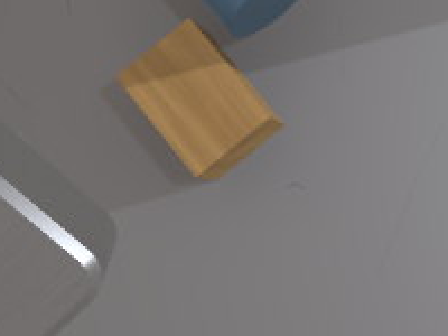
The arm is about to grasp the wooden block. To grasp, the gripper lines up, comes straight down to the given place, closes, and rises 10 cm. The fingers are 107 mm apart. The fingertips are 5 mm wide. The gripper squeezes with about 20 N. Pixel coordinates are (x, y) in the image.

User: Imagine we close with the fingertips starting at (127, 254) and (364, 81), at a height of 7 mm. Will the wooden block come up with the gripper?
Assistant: No.
